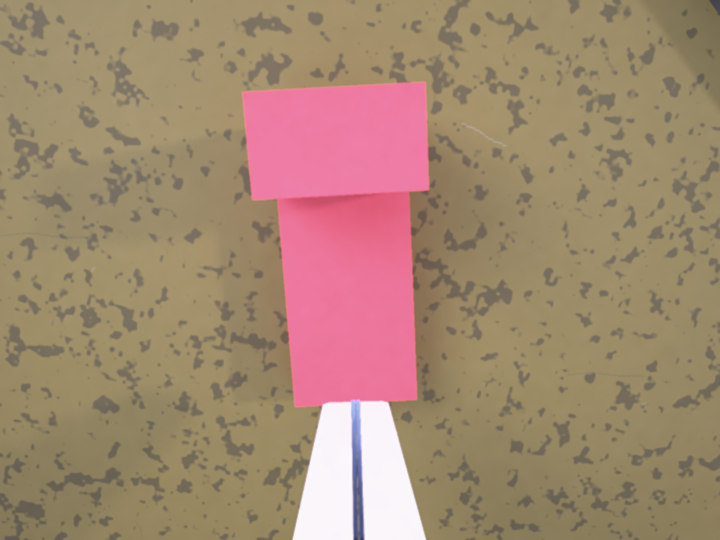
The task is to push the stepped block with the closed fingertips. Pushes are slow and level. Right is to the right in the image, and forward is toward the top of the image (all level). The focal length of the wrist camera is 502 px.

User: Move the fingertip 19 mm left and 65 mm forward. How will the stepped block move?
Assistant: It slides, and turns clockwise by about 5° (seen from above).

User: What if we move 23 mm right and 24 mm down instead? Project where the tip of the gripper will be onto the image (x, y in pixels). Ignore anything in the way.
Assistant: [428, 375]

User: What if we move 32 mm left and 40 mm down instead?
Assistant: [259, 358]

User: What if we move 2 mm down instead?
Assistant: [355, 407]
